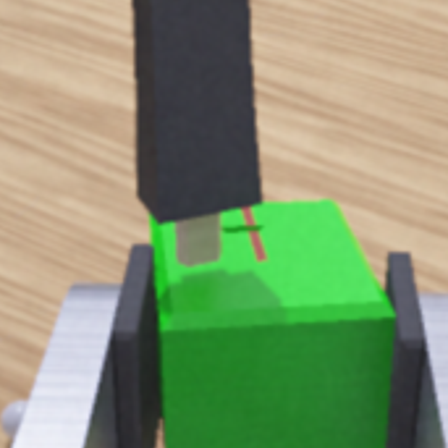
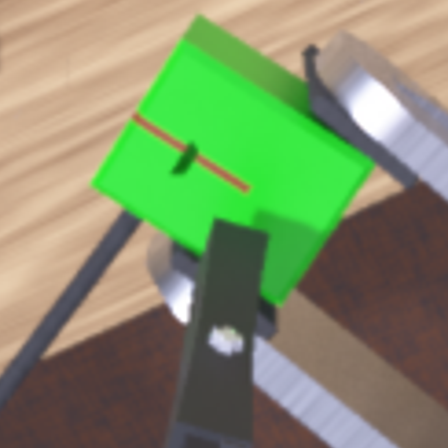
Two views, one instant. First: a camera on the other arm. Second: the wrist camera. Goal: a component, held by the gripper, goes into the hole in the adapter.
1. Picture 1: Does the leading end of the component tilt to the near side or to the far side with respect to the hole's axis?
far side

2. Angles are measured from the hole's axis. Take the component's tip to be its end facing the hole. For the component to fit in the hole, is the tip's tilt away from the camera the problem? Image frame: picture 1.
Yes

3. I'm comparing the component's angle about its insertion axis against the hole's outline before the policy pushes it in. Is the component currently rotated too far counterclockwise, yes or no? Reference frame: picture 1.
Yes.

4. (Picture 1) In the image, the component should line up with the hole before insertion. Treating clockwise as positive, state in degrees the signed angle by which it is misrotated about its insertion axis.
-15°

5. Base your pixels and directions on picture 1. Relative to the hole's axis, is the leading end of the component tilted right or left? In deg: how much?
right, 1 degree

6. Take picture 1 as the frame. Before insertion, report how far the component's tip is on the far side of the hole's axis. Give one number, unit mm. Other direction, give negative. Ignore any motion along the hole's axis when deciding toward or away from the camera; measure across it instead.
-9.4
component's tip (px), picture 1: (201, 261)
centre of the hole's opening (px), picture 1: (241, 229)
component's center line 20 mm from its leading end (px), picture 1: (192, 42)
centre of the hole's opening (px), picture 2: (186, 160)
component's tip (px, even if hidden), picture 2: (232, 242)
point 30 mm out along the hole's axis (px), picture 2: (141, 256)
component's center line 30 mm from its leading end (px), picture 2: (213, 375)
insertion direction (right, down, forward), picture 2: [0.08, -0.18, 0.98]
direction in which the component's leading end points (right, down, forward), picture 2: [0.04, -0.24, 0.97]
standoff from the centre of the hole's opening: 1.0 mm
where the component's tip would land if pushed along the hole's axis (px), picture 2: (233, 239)
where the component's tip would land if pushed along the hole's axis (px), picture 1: (201, 271)
